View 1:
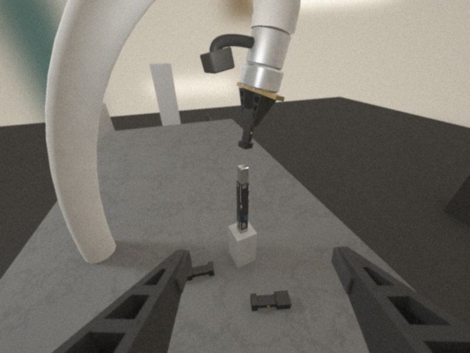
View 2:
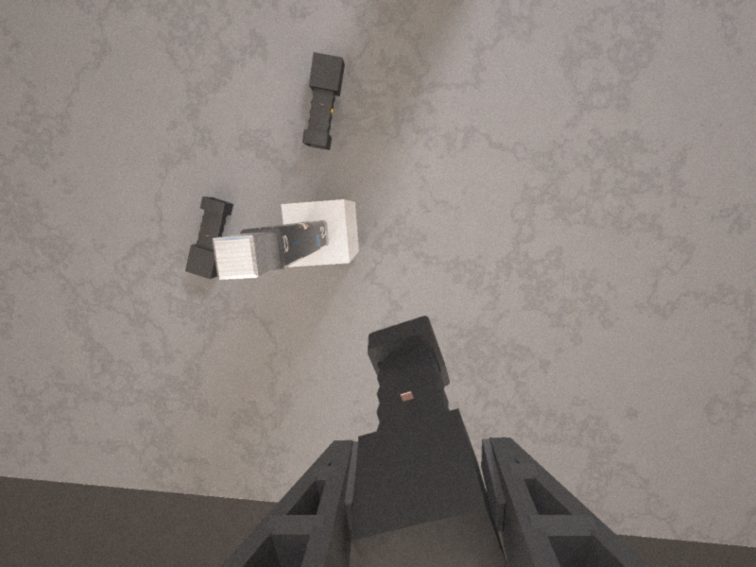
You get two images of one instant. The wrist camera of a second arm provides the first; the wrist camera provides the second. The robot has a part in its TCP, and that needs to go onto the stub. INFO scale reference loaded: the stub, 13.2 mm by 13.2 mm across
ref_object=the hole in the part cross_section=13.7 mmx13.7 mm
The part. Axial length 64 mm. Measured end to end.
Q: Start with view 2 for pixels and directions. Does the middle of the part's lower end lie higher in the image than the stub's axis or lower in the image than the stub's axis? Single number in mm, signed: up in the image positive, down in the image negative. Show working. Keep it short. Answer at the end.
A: Leading end at [407, 349], stub at [234, 258]
Gap along the axis ≈ 4.6 mm
Pushed straight on, it lands at [406, 345]
Its miss has a component of 85.1 px down in the image
Scale that way ≈ 3.07 px/mm
Offset = 85.1 / 3.07 = 27.7 mm
Answer: -27.7
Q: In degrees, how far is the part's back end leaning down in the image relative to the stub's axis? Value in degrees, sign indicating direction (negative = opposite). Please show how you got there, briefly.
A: Leading end at [407, 349]
50 mm back along its center line: [422, 483]
If it were straight, that would be at [417, 440]
The difference has a component of 45.4 px down in the image
At about 4.69 px/mm, that's 45.4 / 4.69 = 9.7 mm
Its back end leans asin(9.7 / 50) = 11° that way, so its leading end points up in the image
Answer: 11
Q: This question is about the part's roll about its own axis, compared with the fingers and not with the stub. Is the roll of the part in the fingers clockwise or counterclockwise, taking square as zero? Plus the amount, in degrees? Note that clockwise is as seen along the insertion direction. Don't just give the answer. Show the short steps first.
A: Across its leading end, its midline runs from [377, 359] to [437, 340]
Square in the fingers, that would run from [376, 352] to [438, 347]
So it's rolled about 15° counterclockwise
Answer: counterclockwise, 15 degrees
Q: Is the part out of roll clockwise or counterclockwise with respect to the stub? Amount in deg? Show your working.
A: Across its leading end, its midline runs from [377, 359] to [437, 340]
Matched to the stub, that would run from [376, 351] to [438, 348]
So it's rolled about 16° counterclockwise
Answer: counterclockwise, 16 degrees
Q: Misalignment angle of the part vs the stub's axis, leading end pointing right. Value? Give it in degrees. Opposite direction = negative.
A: -1
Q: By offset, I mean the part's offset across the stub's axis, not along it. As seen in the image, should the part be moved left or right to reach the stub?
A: Left
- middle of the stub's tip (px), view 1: [242, 166]
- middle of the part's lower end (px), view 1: [245, 147]
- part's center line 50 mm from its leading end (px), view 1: [250, 118]
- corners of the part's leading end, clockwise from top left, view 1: [237, 145], [245, 144], [252, 148], [245, 149]
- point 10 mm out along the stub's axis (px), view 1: [242, 160]
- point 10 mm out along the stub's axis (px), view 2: [220, 262]
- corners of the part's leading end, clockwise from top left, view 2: [366, 333], [427, 313], [446, 365], [388, 383]
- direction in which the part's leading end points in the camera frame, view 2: [0.02, -0.39, 0.92]
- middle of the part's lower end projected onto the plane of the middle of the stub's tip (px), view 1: [245, 149]
